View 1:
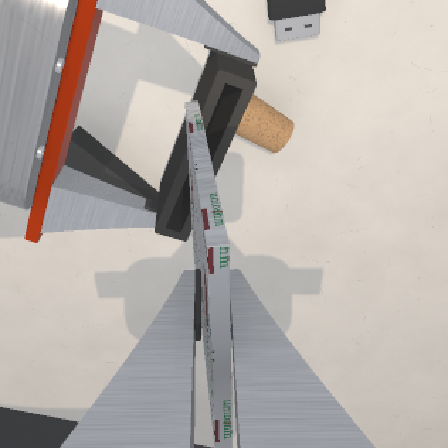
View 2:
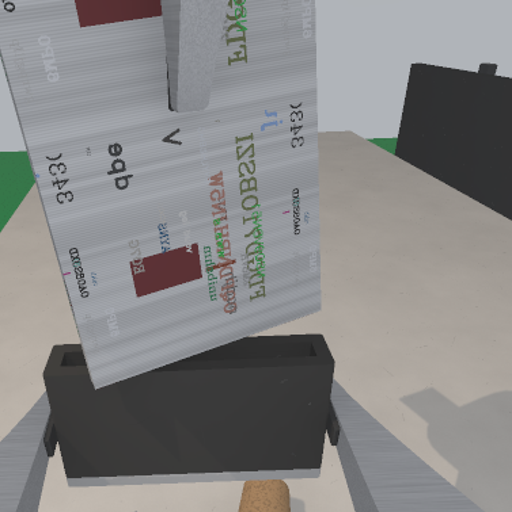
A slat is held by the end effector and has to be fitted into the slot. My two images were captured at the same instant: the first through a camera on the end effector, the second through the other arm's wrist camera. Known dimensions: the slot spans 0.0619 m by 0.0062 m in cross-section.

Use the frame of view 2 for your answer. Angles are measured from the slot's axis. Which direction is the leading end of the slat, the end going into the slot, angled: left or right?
right
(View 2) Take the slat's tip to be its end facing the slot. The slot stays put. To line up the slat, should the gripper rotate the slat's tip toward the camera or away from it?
Rotate the tip 2° away from the camera.
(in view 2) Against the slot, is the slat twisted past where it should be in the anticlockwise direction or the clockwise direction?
anticlockwise
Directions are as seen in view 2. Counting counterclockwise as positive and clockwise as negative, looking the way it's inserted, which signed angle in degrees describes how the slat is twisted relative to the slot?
22°
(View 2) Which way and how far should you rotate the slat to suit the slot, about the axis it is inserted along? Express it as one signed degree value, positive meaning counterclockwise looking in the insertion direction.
-22°
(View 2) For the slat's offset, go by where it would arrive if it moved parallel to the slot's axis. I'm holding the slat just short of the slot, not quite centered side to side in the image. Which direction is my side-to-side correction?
Leftward.
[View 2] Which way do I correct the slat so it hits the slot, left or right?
left
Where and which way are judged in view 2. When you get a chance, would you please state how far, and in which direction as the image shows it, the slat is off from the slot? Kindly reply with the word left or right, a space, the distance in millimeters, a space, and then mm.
right 6 mm
